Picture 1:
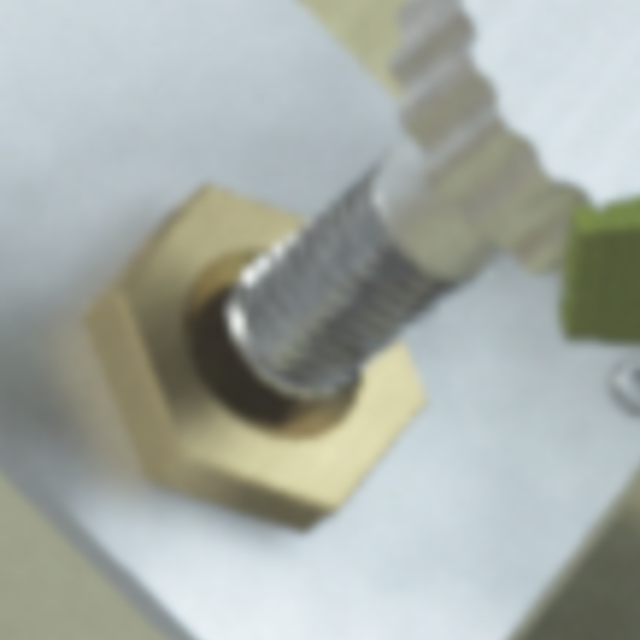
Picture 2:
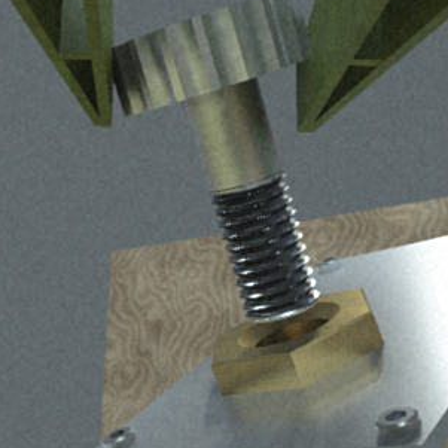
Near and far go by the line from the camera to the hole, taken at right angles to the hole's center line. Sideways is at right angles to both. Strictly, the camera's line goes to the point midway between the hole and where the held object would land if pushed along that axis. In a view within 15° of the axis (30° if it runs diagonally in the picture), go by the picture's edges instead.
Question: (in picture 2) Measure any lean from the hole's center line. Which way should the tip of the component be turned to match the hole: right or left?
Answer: Right

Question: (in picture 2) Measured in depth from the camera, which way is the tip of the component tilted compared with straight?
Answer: Away from the camera

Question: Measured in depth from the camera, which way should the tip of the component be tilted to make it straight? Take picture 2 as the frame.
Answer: Toward the camera

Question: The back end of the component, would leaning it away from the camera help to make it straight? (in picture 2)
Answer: Yes
